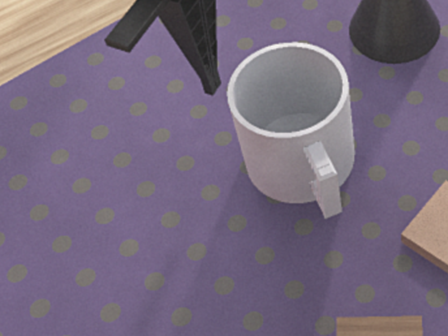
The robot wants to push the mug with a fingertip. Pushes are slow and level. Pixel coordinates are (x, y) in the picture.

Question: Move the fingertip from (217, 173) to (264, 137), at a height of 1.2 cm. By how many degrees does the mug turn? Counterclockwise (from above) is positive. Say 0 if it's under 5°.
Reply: -33
